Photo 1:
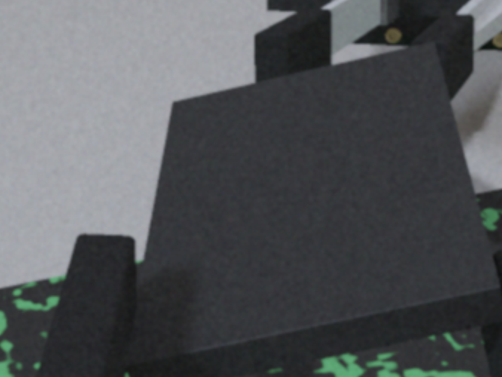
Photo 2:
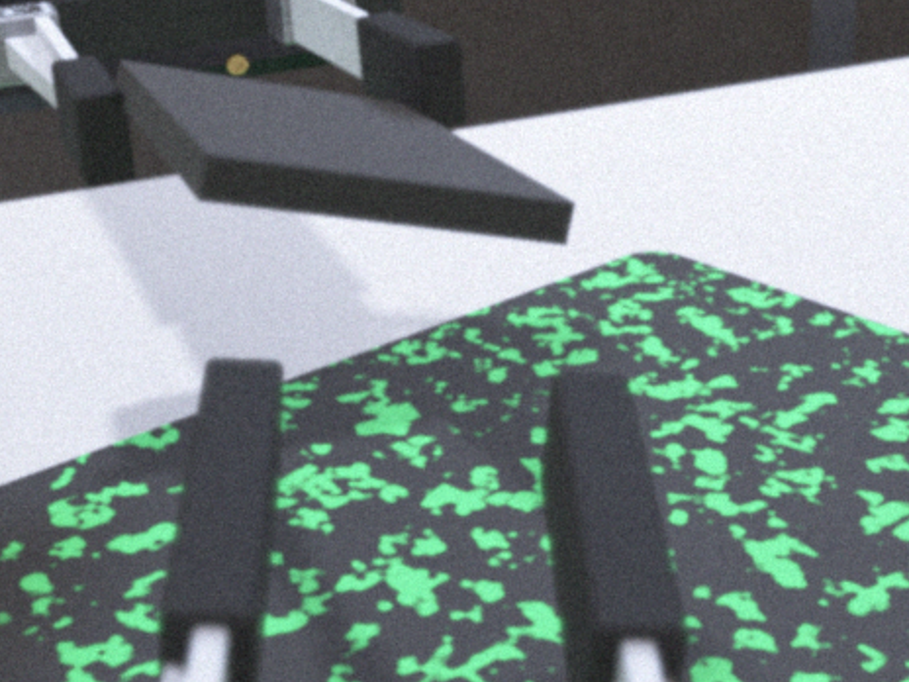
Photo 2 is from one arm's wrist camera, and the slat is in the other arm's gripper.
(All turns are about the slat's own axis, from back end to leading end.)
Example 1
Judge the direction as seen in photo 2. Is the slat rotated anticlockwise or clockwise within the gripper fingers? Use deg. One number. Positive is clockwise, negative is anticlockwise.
17.5
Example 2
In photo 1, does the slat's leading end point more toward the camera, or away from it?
away
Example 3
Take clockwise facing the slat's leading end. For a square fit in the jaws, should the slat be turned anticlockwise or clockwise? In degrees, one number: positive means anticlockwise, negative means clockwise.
17.5
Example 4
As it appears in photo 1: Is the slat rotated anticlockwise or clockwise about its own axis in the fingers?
anticlockwise
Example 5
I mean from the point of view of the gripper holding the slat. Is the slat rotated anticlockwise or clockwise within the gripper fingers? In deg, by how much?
anticlockwise, 17.5°
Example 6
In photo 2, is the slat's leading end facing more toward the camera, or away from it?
toward
